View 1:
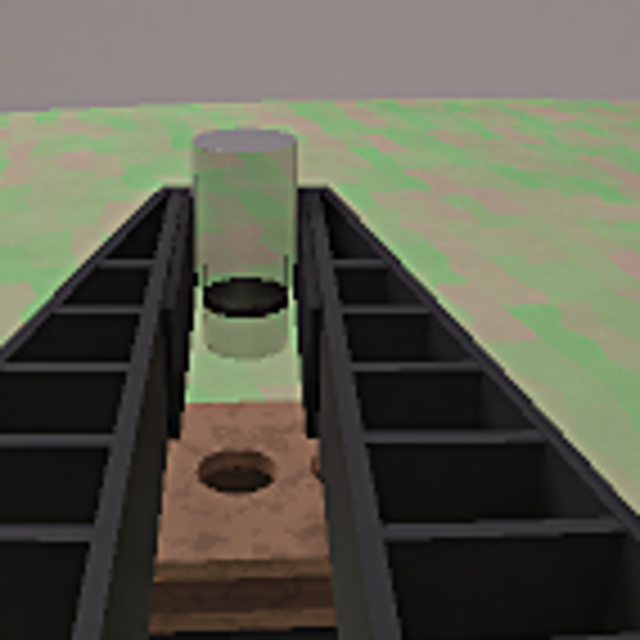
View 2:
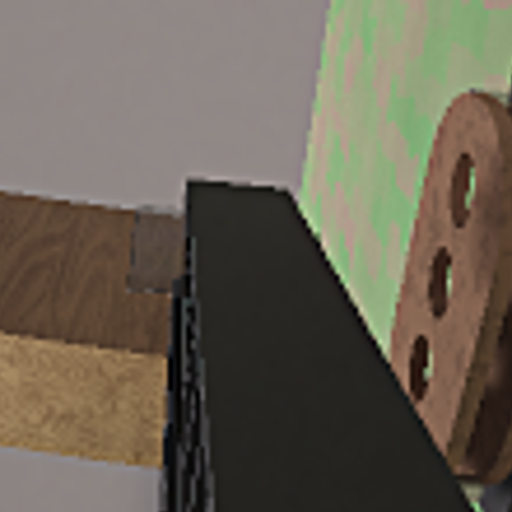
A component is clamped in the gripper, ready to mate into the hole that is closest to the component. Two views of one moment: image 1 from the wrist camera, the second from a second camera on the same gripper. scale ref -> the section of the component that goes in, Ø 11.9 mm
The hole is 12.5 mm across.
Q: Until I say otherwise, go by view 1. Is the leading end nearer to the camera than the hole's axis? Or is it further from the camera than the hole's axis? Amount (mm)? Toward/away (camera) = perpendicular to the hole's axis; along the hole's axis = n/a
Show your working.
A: View 1: leading end at (246, 343), hole at (237, 470)
View 2: leading end at (314, 266), hole at (440, 283)
Let g be the gap along the axis, d the offset away from view 1's camera, and s the offset to the right in view 1
s ≈ 1.6 mm
In view 1 it looks 18.2 mm out along the axis: 0.82 g + 0.57 d = 18.2
In view 2 it looks -1.3 mm across the axis (down is positive): -0.49 d - 0.87 s = -1.3
Solving: g = 22.3 mm, d = -0.2 mm
=> nearer, 0.2 mm

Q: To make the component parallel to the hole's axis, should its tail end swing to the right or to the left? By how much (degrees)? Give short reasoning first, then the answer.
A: Leading end at (246, 343)
20 mm back along its center line: (244, 209)
If it were straight, that would be at (246, 212)
The difference has a component of 1.4 px to the left
At about 7.38 px/mm, that's 1.4 / 7.38 = 0.2 mm
Its tail end leans asin(0.2 / 20) = 1° that way, so its leading end points to the right
=> right, 1°
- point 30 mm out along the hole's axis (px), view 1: (235, 294)
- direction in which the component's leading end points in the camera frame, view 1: [-0.03, 0.91, 0.41]
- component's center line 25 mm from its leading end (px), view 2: (162, 250)
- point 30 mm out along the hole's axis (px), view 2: (266, 270)
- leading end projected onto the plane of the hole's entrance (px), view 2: (442, 275)
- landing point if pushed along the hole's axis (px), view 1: (247, 471)
